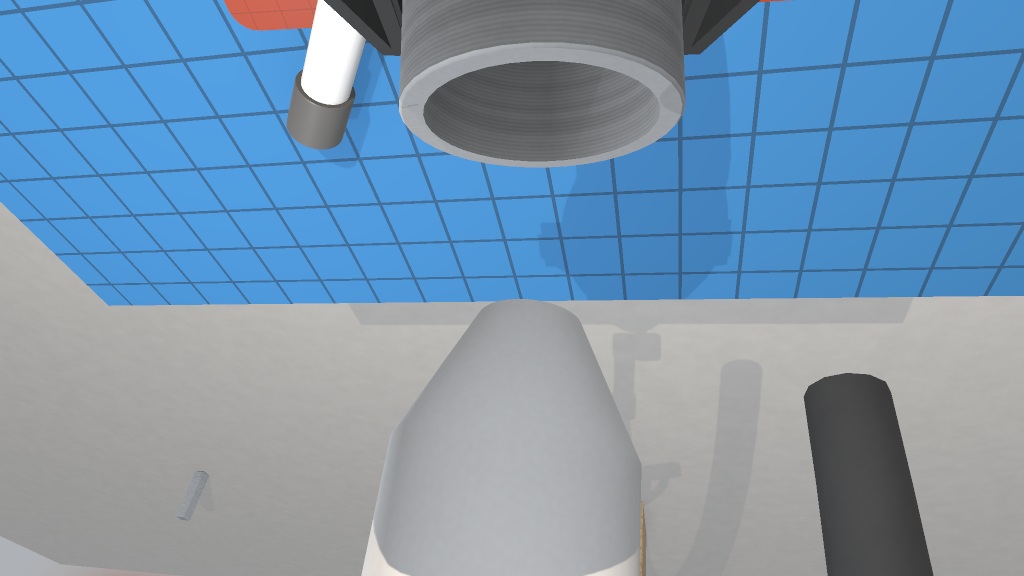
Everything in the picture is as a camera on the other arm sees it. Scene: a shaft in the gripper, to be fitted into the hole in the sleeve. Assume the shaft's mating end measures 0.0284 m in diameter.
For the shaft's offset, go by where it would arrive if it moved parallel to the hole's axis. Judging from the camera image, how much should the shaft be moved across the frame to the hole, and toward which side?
1.4 mm toward the right
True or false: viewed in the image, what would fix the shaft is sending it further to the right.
True
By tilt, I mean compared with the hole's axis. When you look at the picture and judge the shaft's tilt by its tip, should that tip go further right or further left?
The tip should go further left.
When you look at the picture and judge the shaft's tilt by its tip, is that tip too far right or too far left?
The tip is too far right.
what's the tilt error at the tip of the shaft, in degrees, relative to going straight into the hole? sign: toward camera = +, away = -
-19.3°
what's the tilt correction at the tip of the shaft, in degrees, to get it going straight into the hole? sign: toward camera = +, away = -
+19.3°
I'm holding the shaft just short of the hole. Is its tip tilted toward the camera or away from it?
Away from the camera.
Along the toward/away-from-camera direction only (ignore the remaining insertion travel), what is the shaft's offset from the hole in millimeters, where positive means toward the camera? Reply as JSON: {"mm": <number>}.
{"mm": -2.6}
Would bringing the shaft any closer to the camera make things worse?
No
